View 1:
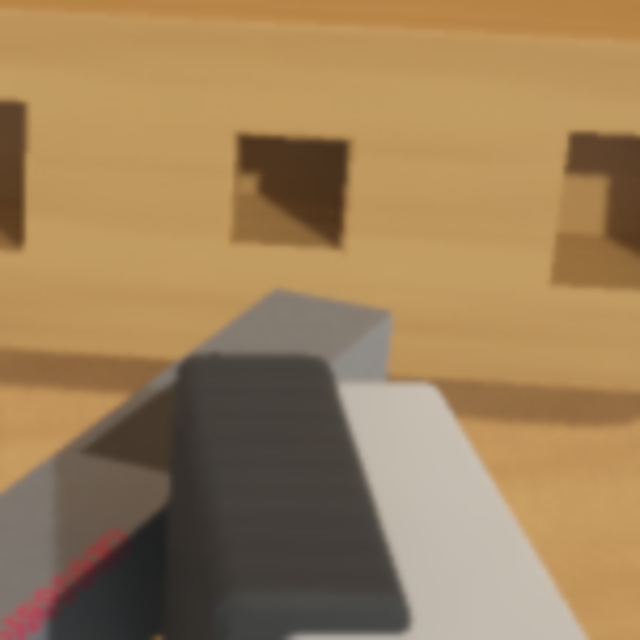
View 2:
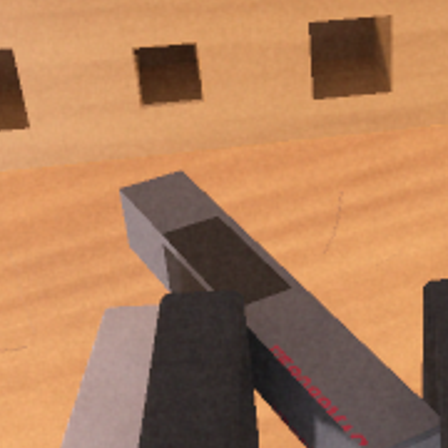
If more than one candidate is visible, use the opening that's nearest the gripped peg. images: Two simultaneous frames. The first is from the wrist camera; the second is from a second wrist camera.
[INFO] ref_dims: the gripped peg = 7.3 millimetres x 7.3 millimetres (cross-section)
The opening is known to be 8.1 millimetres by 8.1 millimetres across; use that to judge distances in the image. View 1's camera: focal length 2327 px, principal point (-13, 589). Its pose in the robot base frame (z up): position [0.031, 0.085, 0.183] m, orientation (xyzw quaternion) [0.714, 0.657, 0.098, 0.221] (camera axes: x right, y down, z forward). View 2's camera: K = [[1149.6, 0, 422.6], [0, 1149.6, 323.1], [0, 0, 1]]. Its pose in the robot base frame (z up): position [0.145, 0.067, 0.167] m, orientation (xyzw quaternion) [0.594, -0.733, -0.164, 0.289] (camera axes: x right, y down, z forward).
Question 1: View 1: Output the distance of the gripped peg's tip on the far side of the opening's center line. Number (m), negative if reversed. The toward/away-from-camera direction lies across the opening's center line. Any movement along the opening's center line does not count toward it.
0.000

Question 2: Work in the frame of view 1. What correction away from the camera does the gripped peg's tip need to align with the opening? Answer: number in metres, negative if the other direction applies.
0.000

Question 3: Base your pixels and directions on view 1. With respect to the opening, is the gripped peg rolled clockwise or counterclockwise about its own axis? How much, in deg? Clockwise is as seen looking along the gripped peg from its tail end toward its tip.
0.0 degrees

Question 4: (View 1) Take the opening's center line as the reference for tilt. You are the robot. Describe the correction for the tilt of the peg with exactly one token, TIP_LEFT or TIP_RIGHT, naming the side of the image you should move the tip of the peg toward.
TIP_LEFT

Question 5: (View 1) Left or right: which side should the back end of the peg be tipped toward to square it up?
Right
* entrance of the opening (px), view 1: (288, 193)
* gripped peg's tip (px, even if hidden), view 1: (331, 355)
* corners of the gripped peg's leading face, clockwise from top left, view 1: (285, 294), (388, 314), (378, 417), (277, 395)
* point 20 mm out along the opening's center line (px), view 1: (277, 285)
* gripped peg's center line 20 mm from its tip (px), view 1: (186, 477)
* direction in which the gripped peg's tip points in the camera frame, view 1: [0.49, -0.39, 0.78]
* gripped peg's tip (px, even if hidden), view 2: (153, 206)
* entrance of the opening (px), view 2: (169, 75)
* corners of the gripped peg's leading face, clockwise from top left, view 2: (121, 189), (176, 173), (183, 222), (130, 239)
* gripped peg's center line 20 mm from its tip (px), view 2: (235, 292)
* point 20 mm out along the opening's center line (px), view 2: (179, 144)
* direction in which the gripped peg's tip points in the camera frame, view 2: [-0.56, -0.49, 0.67]
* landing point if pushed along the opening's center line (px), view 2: (141, 80)
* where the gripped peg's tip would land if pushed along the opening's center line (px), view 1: (340, 190)

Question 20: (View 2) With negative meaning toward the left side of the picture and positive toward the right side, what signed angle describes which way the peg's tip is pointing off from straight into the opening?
-20.8°

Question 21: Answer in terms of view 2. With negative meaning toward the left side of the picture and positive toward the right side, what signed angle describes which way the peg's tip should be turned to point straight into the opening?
+20.8°

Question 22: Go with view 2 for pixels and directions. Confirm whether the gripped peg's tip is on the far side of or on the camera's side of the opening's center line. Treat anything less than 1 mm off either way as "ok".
ok
